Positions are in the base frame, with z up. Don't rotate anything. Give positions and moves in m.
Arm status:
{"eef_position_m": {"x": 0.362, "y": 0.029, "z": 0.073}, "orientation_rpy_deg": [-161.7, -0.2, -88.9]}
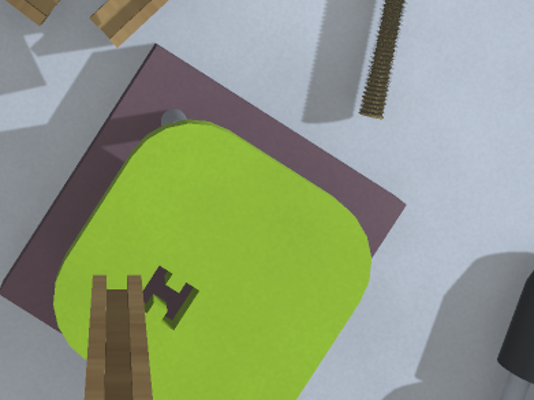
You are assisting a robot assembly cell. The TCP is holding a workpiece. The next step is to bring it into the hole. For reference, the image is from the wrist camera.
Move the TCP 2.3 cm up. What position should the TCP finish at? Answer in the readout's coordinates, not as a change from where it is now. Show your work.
Now at {"x": 0.362, "y": 0.029, "z": 0.073}
Move by {"x": 0.000, "y": 0.000, "z": 0.023}
x: 0.362 + 0.000 = 0.362
y: 0.029 + 0.000 = 0.029
z: 0.073 + 0.023 = 0.096
Answer: {"x": 0.362, "y": 0.029, "z": 0.096}
